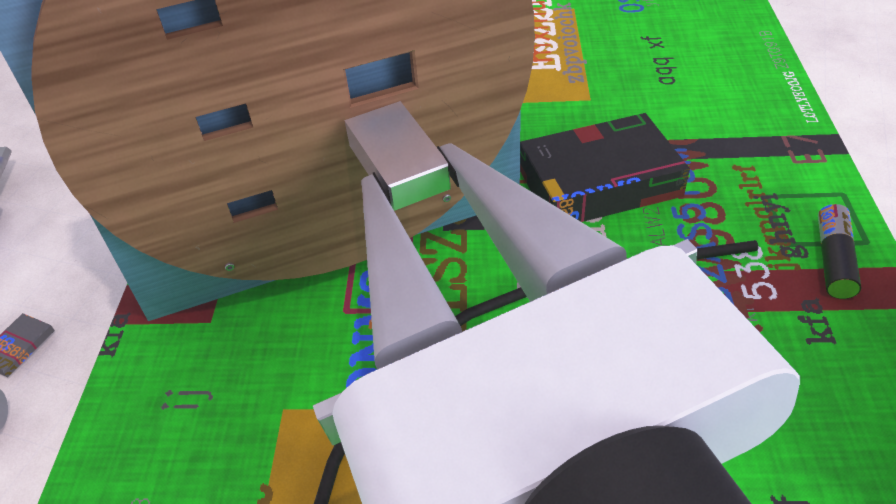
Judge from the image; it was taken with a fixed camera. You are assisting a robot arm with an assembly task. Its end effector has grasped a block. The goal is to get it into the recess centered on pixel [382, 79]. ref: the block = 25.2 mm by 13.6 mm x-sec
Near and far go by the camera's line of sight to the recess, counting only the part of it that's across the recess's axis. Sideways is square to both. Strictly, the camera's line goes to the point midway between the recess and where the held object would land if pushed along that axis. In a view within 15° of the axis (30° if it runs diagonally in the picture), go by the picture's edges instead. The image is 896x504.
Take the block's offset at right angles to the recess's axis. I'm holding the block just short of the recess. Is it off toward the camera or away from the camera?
It's off away from the camera.

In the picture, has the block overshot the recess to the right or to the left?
It has overshot to the left.

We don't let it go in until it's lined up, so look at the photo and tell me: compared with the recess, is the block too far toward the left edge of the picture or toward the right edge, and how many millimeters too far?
Toward the left edge, 11.9 mm

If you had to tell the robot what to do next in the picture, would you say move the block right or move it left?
I'd say move it right.

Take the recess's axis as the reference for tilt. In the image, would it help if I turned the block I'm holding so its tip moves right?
Yes

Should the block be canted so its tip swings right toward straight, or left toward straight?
Right

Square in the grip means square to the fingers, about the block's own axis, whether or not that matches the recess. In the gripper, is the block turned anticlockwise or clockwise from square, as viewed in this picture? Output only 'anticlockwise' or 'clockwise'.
clockwise
